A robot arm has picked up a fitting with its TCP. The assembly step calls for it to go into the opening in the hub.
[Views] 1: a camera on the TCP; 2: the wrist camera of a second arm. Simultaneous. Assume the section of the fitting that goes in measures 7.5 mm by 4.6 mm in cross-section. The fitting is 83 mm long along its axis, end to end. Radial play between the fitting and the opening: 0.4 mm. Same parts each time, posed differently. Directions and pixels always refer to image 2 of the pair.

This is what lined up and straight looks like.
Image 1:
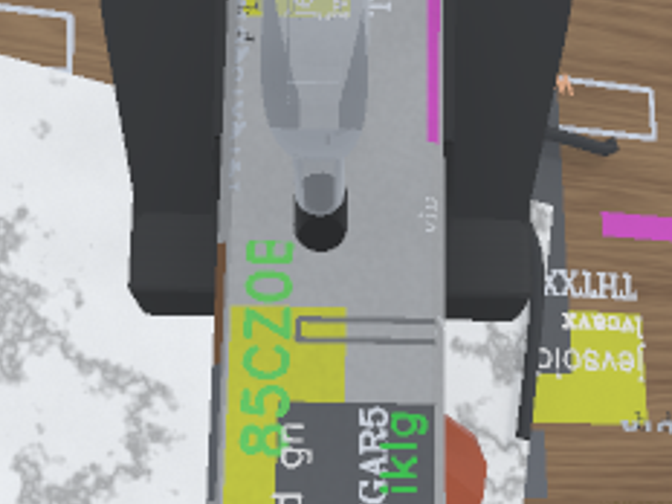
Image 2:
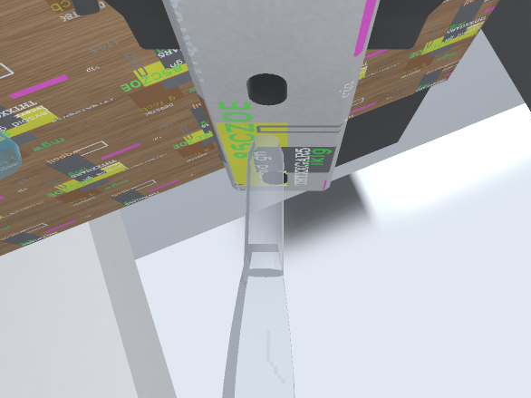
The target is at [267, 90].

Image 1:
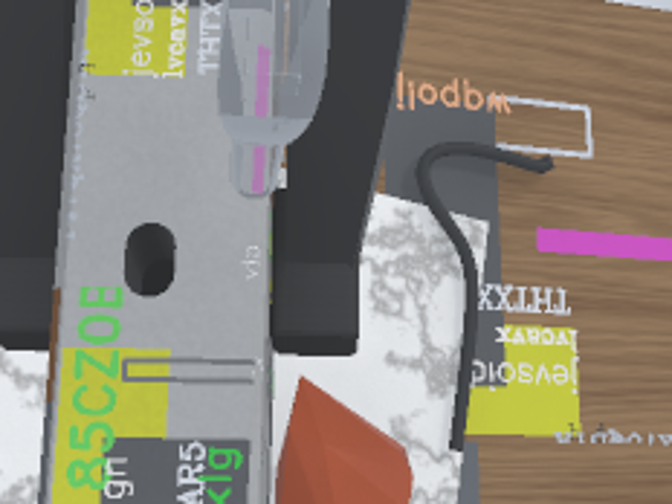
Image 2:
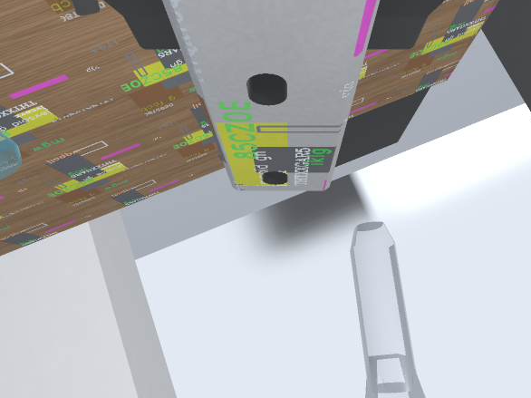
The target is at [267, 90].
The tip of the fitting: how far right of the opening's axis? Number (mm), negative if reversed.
+12
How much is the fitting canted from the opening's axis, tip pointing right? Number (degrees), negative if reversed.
-5.1
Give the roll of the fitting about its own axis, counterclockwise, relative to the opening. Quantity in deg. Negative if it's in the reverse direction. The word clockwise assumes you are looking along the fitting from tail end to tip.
0.0
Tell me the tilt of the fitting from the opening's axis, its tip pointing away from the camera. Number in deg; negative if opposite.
-1.6
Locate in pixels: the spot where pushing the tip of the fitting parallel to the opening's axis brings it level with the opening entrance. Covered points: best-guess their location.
[359, 77]
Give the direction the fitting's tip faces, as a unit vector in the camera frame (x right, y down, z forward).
[-0.09, -0.95, 0.31]

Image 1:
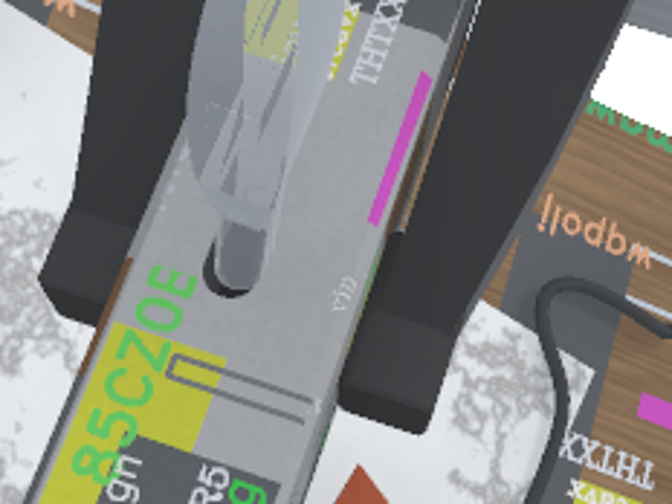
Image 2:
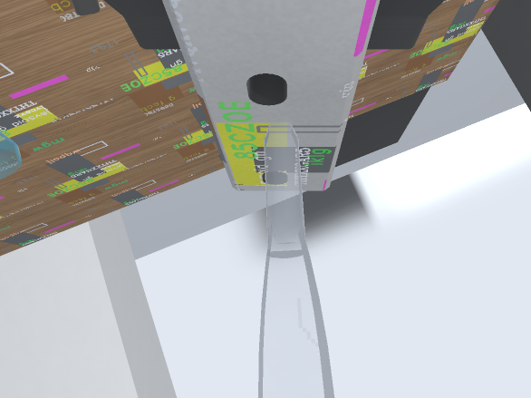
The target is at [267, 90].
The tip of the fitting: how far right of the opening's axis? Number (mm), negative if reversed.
+2
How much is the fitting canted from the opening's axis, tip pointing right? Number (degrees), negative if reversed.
-3.0
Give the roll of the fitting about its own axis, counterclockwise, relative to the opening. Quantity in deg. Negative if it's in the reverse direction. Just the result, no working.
-1.0
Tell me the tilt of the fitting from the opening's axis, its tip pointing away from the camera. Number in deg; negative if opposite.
+4.2
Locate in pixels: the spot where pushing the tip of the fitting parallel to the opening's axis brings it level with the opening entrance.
[280, 97]
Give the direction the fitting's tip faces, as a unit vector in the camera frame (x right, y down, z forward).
[-0.06, -0.91, 0.40]
